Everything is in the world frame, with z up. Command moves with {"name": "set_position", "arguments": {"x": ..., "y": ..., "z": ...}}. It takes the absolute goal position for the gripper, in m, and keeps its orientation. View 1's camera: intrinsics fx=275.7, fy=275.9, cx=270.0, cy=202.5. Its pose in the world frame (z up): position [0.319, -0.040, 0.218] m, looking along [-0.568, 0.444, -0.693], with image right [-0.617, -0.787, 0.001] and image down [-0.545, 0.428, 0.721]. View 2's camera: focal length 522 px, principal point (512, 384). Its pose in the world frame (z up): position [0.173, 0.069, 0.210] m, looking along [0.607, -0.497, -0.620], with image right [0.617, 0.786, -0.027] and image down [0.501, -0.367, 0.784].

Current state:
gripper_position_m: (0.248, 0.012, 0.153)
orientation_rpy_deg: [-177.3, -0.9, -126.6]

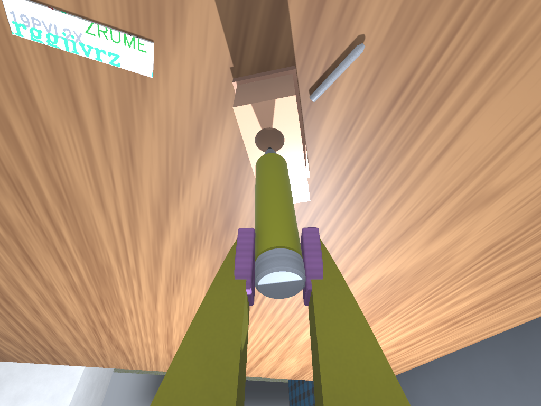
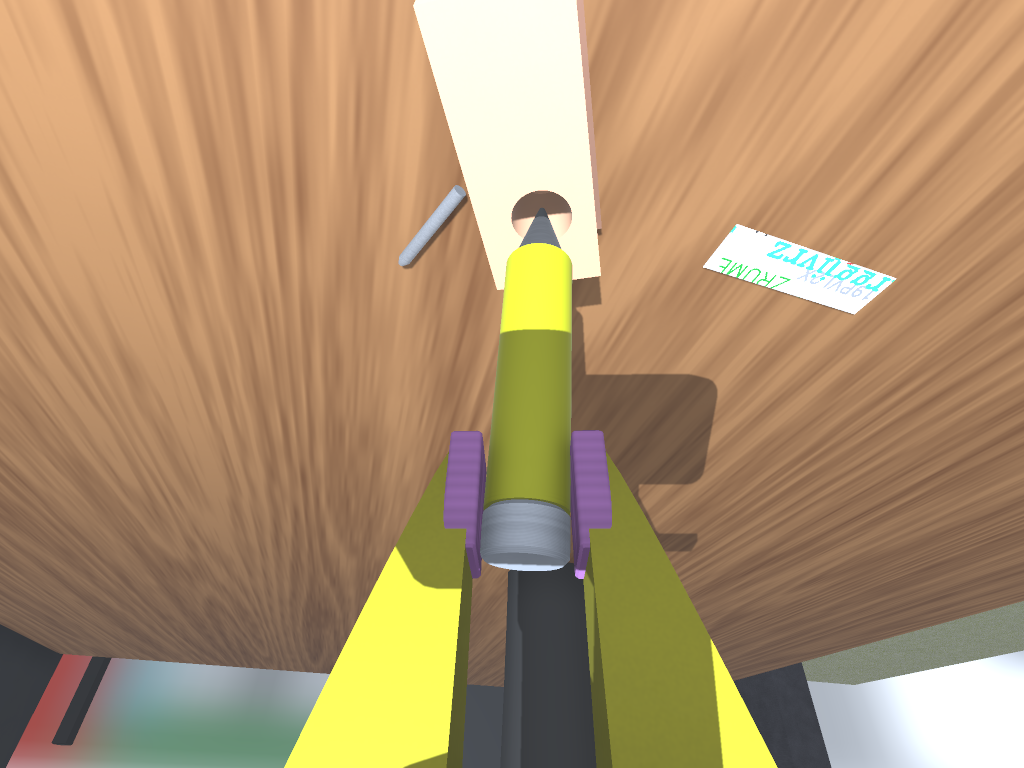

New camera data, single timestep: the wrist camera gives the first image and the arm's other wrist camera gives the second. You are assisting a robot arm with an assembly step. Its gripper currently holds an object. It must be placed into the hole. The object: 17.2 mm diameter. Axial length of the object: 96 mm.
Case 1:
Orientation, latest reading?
[-177.3, -0.9, -126.6]
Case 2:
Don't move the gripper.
{"name": "set_position", "arguments": {"x": 0.248, "y": 0.012, "z": 0.153}}
